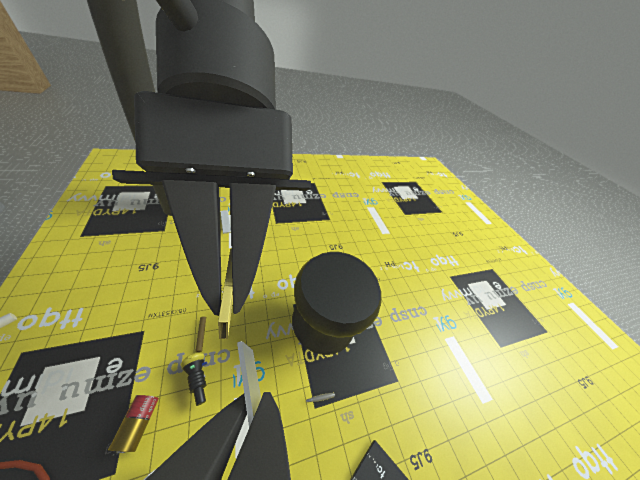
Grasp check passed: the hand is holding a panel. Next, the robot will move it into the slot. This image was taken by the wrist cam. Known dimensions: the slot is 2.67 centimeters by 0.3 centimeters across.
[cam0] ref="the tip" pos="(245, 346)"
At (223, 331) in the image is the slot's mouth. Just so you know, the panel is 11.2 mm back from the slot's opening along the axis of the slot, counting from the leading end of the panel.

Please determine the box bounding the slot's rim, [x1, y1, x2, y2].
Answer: [220, 322, 225, 338]
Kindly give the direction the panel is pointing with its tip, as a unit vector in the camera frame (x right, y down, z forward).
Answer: [-0.34, -0.76, 0.55]
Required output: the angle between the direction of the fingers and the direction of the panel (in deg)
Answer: 57 deg
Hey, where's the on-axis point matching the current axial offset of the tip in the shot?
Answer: (220, 349)
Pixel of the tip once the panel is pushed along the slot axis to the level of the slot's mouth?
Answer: (247, 327)
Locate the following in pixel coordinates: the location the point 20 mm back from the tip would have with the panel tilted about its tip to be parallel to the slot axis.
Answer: (242, 384)
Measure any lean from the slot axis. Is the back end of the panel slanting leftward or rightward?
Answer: It slants rightward.
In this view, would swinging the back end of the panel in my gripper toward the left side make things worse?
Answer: No
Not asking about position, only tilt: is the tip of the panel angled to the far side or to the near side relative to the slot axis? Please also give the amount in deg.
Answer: 0 deg
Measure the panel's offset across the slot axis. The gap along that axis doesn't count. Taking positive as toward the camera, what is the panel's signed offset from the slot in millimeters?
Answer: +4.8 mm
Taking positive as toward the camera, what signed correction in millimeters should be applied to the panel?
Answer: -4.8 mm
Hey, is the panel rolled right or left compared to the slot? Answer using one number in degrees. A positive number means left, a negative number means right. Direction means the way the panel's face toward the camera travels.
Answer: 18
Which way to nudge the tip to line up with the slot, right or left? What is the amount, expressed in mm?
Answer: Left, 14.2 mm
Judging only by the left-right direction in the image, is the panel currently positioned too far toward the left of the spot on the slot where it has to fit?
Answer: No
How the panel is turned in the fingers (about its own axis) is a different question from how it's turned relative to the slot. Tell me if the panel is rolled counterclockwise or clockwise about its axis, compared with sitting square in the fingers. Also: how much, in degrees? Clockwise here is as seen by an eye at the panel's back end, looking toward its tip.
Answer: Clockwise, 1 deg
